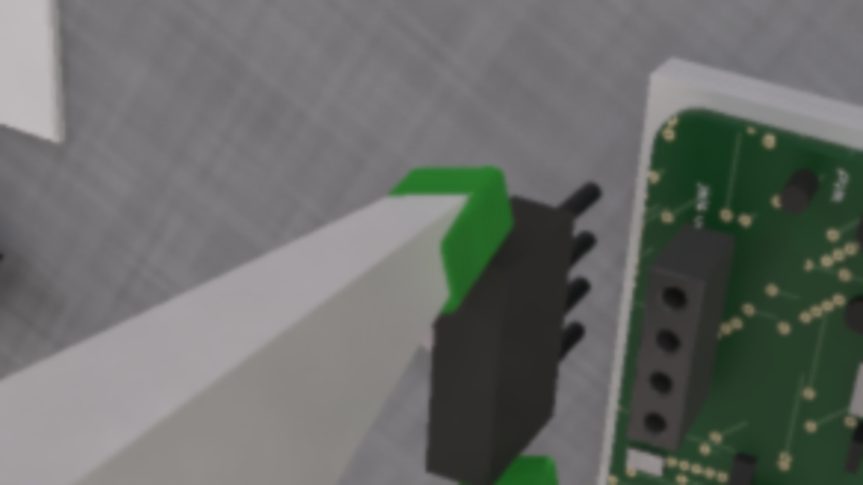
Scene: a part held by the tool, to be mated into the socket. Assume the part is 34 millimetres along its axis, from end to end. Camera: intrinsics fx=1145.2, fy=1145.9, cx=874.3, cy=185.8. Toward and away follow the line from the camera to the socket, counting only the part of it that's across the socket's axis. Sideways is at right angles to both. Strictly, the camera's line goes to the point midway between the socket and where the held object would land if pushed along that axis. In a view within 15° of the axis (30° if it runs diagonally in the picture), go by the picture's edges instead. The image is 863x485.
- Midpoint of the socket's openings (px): [663, 363]
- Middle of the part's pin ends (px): [584, 262]
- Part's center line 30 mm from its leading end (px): [480, 360]
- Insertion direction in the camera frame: [0.19, -0.38, 0.91]
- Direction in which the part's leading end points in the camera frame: [0.21, -0.35, 0.91]
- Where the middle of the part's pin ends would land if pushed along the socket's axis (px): [589, 257]
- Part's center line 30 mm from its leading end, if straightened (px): [486, 367]
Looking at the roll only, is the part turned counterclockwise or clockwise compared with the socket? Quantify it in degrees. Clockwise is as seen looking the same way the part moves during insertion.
Counterclockwise, 0.3°
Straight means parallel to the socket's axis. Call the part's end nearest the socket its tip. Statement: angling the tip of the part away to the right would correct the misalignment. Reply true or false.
false
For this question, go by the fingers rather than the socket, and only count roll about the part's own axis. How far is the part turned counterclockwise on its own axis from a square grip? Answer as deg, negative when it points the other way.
-12.9
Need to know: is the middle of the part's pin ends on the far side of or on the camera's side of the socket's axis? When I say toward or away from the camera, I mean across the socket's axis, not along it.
Camera's side
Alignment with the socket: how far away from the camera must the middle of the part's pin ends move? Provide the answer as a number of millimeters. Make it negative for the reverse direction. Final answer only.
+7.6
